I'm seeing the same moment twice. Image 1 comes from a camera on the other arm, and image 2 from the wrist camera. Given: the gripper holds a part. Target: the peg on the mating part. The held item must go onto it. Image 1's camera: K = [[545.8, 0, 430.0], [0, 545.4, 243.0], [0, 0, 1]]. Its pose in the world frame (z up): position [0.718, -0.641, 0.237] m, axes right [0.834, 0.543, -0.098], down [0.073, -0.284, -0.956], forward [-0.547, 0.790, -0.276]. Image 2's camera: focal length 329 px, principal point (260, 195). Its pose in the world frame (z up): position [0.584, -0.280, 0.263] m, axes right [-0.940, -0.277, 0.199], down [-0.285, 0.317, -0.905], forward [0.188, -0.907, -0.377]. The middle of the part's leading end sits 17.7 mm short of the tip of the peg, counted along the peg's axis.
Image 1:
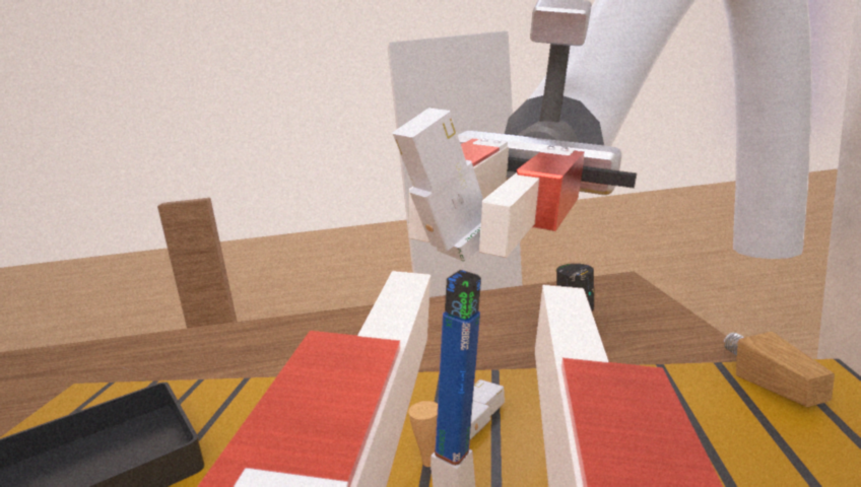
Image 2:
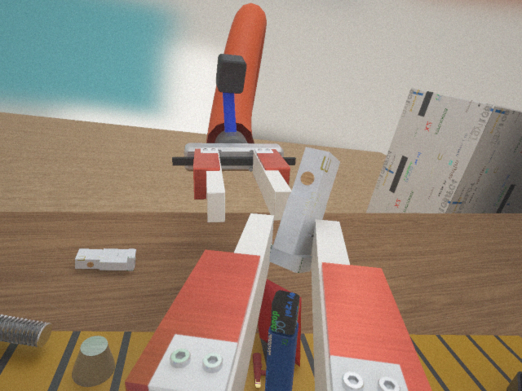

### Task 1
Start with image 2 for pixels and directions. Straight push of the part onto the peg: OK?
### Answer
No. Swing the part's rear end 13 degrees to the left and 21 degrees toward the viewer, pivoting on its leading end. Roll it 17 degrees anticlockwise, as seen from its rear end. Shift the part 3.7 mm toward the viewer. Then slide it straight on.
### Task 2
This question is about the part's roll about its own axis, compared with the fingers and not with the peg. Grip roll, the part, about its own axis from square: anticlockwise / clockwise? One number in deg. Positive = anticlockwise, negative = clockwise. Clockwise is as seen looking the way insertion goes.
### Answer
-23
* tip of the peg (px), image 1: (464, 275)
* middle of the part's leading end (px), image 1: (464, 244)
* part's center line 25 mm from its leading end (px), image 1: (448, 199)
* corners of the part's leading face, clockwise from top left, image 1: (436, 250), (464, 227), (493, 237), (464, 262)
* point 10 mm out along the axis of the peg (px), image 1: (465, 256)
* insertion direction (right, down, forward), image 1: [-0.04, 0.93, 0.36]
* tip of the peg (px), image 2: (286, 297)
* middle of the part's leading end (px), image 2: (288, 265)
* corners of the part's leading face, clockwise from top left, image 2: (264, 259), (280, 258), (310, 271), (297, 273)
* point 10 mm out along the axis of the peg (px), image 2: (287, 281)
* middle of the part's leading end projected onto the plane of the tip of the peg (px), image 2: (285, 293)
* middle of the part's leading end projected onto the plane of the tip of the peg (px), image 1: (462, 278)
